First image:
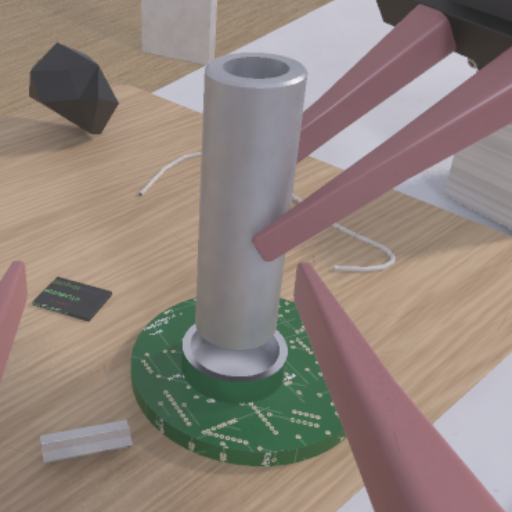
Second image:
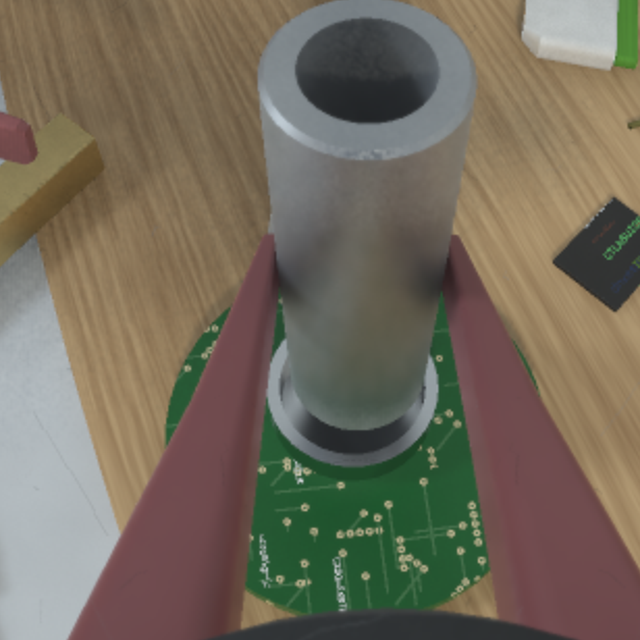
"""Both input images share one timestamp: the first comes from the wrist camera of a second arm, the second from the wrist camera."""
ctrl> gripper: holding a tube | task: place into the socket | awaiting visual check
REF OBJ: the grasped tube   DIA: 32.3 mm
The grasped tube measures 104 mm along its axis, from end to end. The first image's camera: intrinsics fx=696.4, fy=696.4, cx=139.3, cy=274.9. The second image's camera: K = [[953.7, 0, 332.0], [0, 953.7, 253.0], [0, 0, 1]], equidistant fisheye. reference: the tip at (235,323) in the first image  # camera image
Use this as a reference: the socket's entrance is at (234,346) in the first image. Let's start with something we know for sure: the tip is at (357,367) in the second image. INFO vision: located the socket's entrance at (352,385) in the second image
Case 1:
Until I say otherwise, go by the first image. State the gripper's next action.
It's lined up and straight, so push it straight in.
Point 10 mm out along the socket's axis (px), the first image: (236,327)
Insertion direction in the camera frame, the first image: [0.01, 0.82, 0.57]
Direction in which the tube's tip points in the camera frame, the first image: [0.02, 0.82, 0.57]
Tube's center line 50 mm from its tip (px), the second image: (361,259)
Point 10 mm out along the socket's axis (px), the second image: (353,368)
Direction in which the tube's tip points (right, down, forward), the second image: [0.01, 0.52, 0.85]
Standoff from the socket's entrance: 11.0 mm
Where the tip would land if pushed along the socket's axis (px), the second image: (356,385)
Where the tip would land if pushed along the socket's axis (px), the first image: (233,344)
